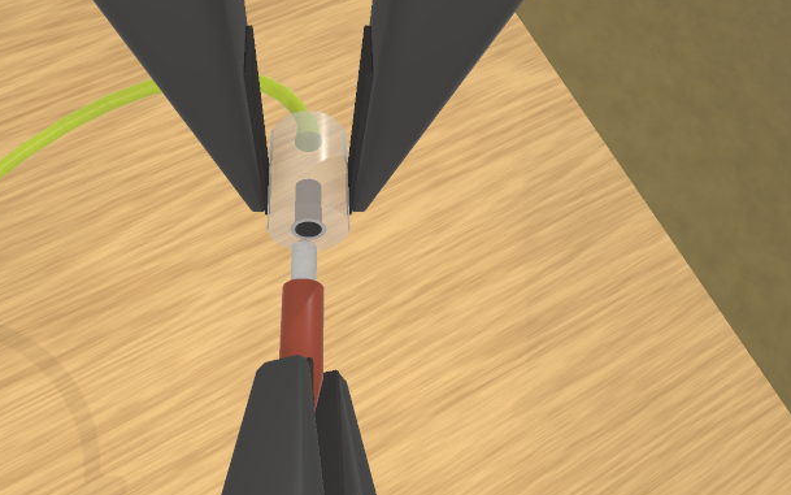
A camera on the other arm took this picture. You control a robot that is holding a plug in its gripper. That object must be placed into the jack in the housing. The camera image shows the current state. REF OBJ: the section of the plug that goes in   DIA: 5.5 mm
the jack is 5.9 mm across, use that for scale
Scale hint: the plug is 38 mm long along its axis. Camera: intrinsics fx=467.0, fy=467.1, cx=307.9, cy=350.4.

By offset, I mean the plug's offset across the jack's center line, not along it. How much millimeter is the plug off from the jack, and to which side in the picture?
0.9 mm to the left

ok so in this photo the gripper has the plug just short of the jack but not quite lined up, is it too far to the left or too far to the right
too far to the left

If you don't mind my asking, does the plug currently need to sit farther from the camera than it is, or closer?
closer

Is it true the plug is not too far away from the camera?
No
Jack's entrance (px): (308,229)
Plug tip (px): (304,244)
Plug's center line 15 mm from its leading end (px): (302,306)
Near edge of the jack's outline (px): (308,221)
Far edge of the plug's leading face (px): (304,249)
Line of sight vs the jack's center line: 56°
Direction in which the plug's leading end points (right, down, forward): [0.02, -0.93, 0.37]
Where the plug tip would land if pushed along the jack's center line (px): (304,233)
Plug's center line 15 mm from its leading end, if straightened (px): (304,307)
